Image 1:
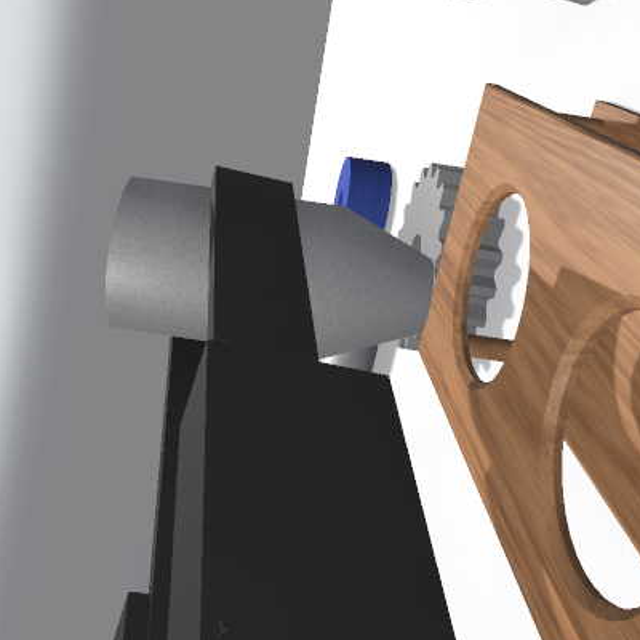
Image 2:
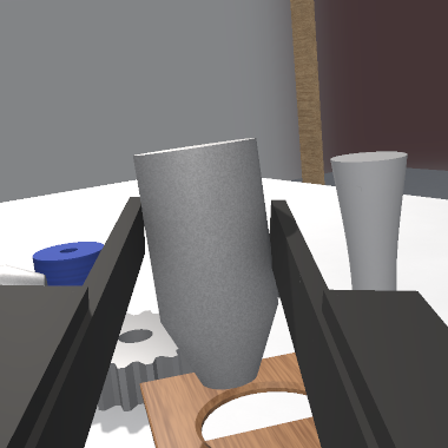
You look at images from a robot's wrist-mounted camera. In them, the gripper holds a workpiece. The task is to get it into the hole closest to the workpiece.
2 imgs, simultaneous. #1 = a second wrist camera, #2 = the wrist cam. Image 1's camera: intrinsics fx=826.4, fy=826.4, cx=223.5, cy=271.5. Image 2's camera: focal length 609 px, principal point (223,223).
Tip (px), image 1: (424,296)
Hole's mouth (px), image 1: (486,286)
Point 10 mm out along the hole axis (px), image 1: (431,277)
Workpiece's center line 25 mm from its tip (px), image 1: (294,276)
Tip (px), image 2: (229,377)
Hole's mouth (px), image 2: (270,416)
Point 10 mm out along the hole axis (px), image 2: (266,379)
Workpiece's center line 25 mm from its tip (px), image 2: (215,281)
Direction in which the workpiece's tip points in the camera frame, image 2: [0.14, 0.98, 0.15]
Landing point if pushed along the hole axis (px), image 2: (232,404)
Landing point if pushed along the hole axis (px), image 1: (464,302)
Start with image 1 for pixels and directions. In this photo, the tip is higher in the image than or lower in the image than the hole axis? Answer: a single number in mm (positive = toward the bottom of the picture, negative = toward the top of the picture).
4
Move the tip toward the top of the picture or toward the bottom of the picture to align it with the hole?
Up
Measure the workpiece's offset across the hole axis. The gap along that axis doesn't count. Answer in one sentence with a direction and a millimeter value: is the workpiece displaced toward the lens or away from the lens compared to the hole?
It is displaced 11 mm away from the lens.
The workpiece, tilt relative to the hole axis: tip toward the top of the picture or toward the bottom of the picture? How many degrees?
0°
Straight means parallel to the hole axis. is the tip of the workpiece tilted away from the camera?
no
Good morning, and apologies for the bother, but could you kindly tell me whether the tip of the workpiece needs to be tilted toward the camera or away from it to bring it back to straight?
Away
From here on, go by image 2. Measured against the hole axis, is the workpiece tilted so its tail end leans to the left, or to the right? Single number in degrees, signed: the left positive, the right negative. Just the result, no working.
3
